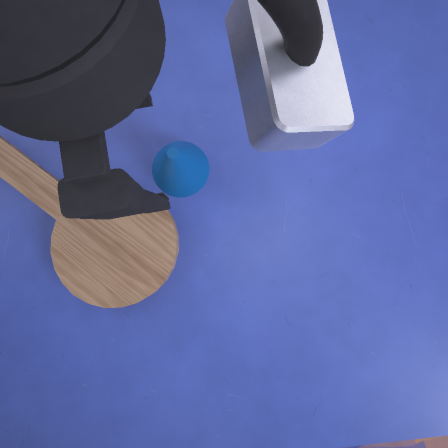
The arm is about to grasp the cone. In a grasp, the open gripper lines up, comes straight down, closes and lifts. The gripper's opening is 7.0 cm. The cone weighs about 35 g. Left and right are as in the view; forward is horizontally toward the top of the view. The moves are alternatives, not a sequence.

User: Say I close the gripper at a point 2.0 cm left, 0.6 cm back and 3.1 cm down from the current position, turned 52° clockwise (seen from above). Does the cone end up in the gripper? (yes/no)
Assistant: no

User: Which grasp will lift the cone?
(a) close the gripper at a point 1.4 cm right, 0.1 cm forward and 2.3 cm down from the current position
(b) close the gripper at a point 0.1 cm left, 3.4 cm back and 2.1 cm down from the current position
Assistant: (a)

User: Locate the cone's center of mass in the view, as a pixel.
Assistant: (178, 164)

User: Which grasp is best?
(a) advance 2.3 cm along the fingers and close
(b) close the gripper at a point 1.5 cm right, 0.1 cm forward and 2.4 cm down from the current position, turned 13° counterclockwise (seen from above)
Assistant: (b)

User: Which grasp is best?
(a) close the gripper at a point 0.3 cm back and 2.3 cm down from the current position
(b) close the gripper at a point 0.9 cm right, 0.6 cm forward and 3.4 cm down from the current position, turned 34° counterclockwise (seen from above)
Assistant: (b)
